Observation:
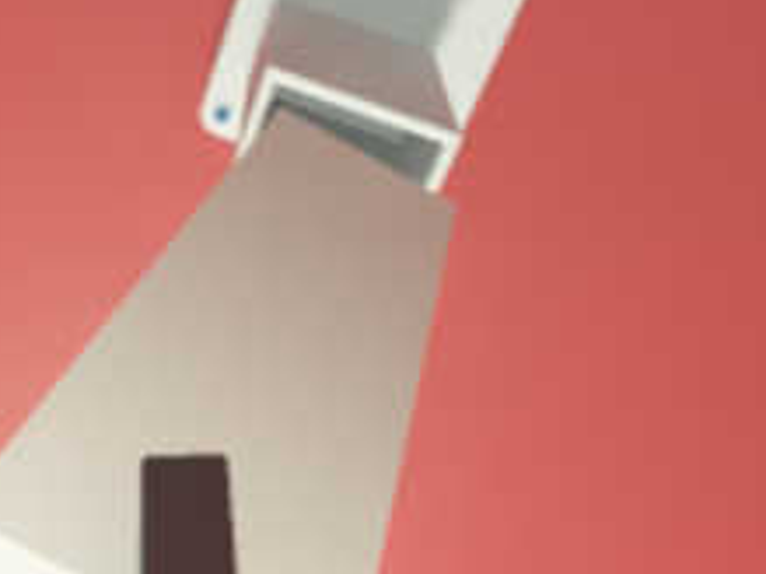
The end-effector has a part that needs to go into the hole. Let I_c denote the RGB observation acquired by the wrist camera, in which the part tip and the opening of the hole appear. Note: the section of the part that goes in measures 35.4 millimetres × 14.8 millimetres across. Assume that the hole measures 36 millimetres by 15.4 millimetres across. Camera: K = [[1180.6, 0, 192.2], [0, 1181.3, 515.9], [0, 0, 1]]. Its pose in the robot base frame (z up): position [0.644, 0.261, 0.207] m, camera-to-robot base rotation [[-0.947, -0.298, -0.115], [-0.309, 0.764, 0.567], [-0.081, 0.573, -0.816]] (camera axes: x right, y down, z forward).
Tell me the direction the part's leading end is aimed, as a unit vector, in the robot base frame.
[-0.18, -0.01, -0.98]
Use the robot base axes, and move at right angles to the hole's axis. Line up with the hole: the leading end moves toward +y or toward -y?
+y
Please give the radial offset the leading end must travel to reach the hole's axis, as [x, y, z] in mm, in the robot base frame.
[-1.3, 2.0, 0.0]
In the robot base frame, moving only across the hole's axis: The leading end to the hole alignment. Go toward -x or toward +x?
-x
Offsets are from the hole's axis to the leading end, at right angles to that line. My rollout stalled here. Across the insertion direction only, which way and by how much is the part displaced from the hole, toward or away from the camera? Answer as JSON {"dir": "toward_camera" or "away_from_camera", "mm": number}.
{"dir": "toward_camera", "mm": 2.4}
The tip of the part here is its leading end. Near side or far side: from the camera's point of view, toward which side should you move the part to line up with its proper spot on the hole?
Far side
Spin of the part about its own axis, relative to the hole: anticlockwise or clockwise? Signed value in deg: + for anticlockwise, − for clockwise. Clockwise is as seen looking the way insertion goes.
-6
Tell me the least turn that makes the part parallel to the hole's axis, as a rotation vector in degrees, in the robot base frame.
[0, -10, 0]
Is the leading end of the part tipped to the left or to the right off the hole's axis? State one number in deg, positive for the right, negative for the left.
+9
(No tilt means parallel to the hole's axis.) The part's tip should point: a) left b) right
a
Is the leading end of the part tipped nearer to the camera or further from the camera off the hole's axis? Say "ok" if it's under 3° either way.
Further
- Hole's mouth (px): x=346, y=150
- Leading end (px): x=348, y=192
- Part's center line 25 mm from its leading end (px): x=326, y=237
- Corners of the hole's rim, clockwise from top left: x=275, y=82, x=445, y=144, x=413, y=214, x=249, y=156
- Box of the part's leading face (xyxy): [243, 106, 456, 274]
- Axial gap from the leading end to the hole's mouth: 30.7 mm
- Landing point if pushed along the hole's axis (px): x=344, y=138
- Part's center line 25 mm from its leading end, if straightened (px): x=352, y=246
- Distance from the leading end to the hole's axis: 2.4 mm
